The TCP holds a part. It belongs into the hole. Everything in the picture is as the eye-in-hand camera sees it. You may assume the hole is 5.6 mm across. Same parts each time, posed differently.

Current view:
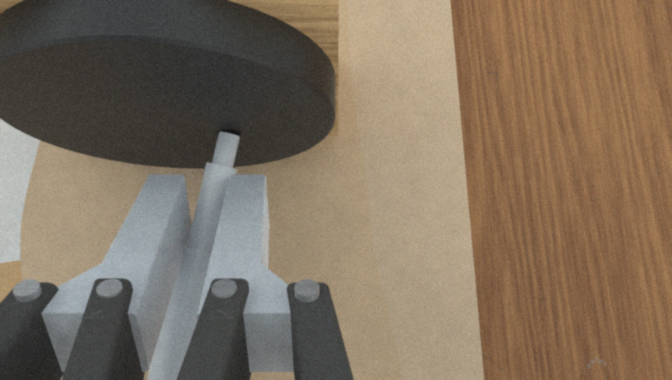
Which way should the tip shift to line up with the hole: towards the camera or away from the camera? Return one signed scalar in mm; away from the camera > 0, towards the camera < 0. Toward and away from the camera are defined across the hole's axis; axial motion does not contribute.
+1.7
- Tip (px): (229, 134)
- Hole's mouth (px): (229, 133)
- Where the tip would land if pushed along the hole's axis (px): (229, 130)
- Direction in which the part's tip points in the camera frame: [0.22, -0.97, 0.04]

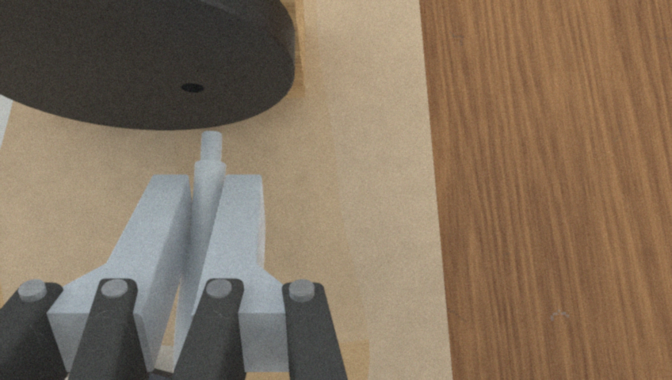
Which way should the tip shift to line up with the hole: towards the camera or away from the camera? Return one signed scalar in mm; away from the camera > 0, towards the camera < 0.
-0.8
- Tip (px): (212, 134)
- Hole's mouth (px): (192, 88)
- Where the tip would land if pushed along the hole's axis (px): (213, 90)
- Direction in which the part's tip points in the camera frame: [0.00, -0.96, 0.26]

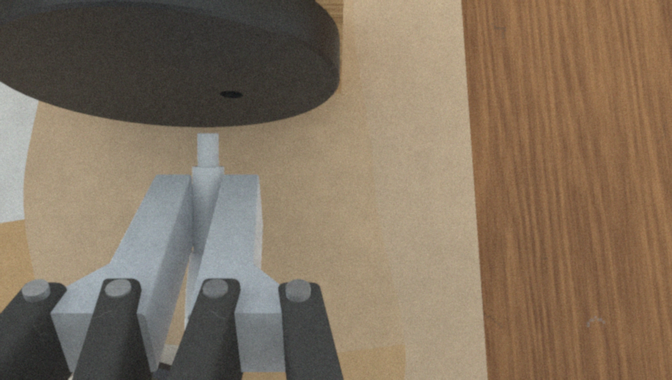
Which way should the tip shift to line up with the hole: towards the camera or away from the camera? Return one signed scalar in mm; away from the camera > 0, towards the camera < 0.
-1.2
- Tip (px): (207, 133)
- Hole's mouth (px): (231, 94)
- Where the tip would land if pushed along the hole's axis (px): (209, 94)
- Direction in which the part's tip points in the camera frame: [0.01, -1.00, -0.09]

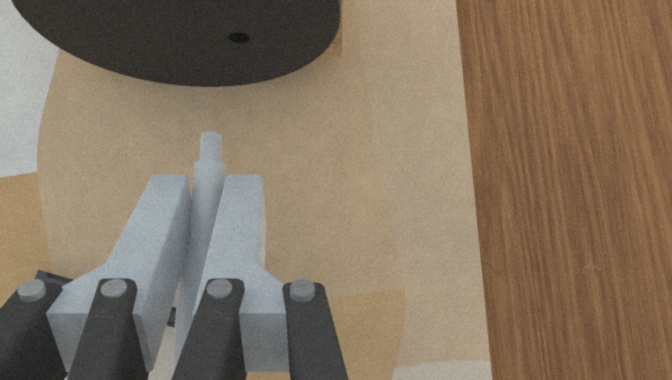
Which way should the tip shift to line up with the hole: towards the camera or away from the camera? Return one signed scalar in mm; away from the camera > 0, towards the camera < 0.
-2.6
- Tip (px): (211, 134)
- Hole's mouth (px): (239, 37)
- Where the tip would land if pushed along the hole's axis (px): (216, 40)
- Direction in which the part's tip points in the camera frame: [-0.01, -0.96, 0.29]

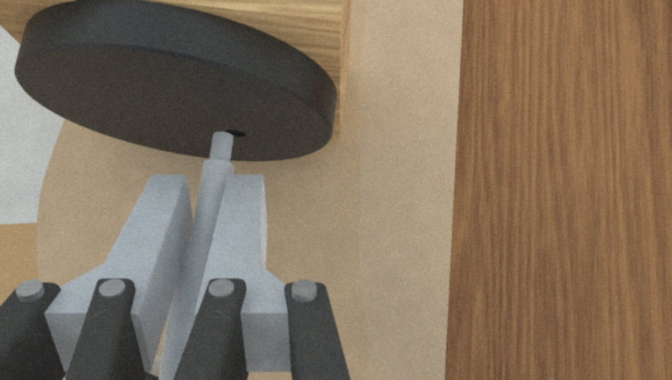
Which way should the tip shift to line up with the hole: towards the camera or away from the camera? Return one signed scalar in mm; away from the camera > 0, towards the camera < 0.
+10.1
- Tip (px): (223, 135)
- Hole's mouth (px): (235, 133)
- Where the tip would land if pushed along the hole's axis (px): (226, 119)
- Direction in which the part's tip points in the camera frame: [0.08, -0.94, 0.34]

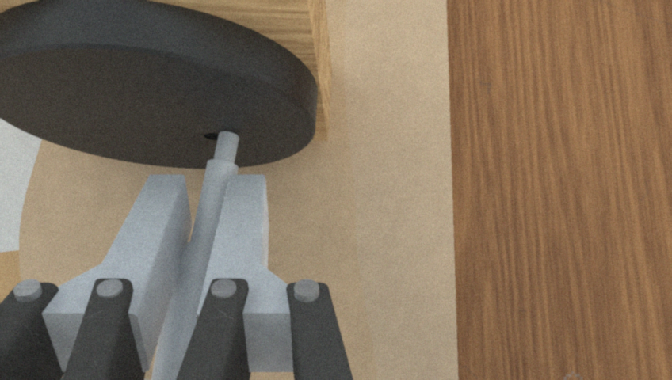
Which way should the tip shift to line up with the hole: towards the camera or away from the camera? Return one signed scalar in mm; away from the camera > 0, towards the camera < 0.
+3.5
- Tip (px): (229, 135)
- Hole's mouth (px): (214, 136)
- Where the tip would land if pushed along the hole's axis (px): (229, 133)
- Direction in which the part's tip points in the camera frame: [0.15, -0.94, 0.29]

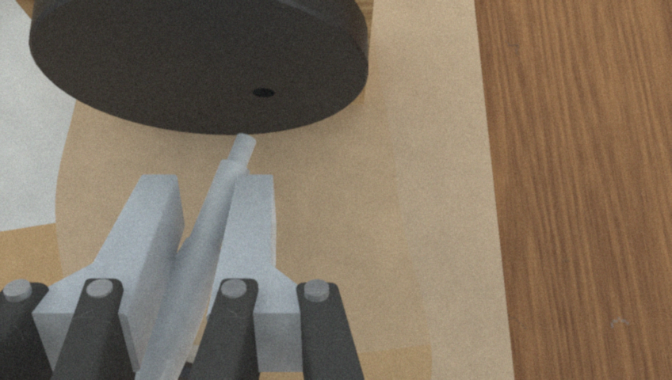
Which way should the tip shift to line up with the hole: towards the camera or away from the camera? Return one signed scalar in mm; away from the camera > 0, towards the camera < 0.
-0.8
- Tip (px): (247, 137)
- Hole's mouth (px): (263, 92)
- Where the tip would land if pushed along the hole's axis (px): (248, 93)
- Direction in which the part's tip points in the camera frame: [0.32, -0.91, 0.28]

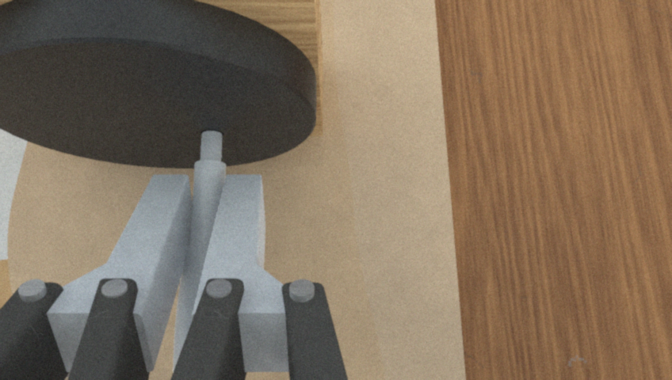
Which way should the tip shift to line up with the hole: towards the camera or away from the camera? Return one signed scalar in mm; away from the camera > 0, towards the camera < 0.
0.0
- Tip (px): (212, 134)
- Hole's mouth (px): (212, 133)
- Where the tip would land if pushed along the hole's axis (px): (212, 133)
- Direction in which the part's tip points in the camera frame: [0.00, -0.96, 0.26]
